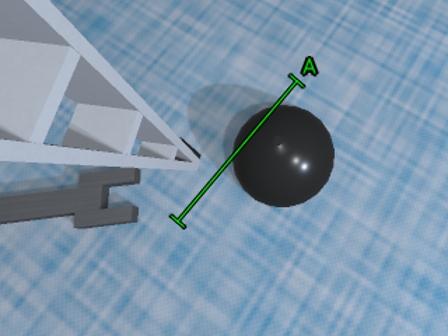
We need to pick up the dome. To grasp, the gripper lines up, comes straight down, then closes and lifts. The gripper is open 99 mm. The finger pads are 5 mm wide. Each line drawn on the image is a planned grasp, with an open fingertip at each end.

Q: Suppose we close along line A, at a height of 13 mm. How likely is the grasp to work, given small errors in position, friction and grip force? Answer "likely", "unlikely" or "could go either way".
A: unlikely
